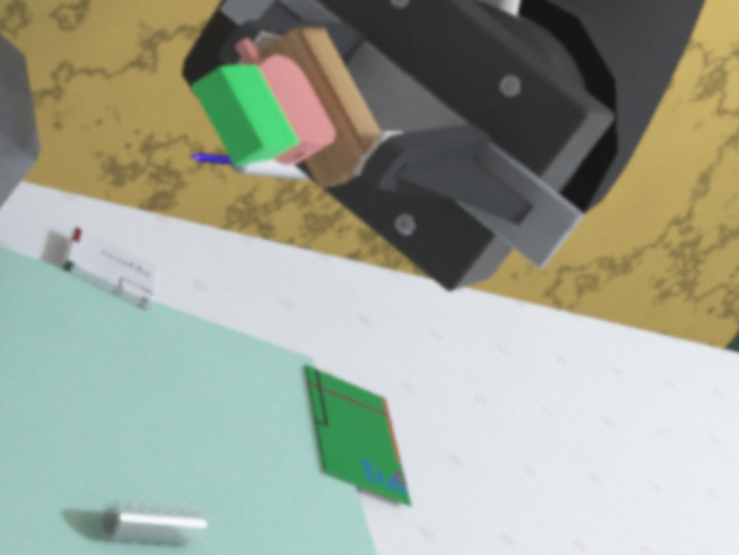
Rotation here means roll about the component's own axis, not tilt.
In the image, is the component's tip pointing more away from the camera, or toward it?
Toward
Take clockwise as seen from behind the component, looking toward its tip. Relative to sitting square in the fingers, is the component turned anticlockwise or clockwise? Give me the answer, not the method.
Anticlockwise
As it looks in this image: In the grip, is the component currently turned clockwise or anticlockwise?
Clockwise
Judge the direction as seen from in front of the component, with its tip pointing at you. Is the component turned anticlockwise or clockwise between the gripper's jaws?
Clockwise
